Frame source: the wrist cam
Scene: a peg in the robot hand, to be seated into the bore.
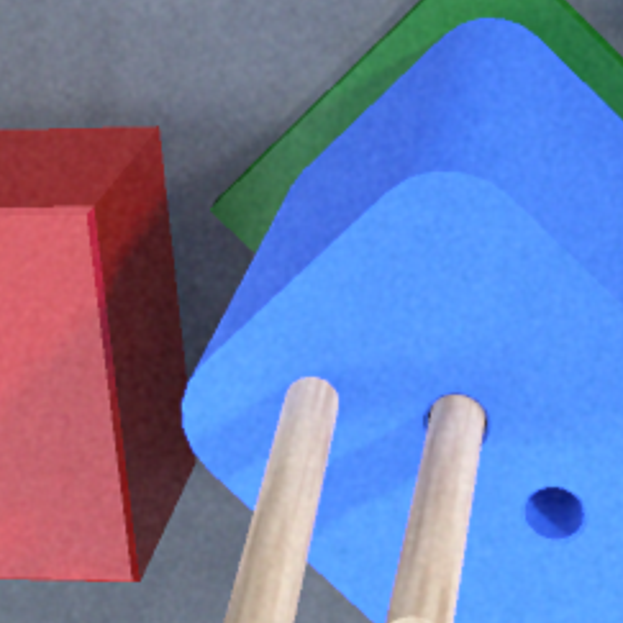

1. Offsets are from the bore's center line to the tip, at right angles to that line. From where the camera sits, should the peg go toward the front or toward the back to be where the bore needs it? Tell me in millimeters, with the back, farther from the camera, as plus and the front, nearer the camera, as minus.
+5.3 mm
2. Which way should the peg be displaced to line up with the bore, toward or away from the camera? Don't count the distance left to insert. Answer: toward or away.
away
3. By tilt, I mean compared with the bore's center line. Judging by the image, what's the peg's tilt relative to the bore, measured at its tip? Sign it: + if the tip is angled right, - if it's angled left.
-3°
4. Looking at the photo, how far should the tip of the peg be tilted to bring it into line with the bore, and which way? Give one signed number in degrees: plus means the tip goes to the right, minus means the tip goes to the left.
3°
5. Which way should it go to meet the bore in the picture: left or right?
Right
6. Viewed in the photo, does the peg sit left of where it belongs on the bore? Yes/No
Yes
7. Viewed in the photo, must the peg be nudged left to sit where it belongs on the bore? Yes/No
No
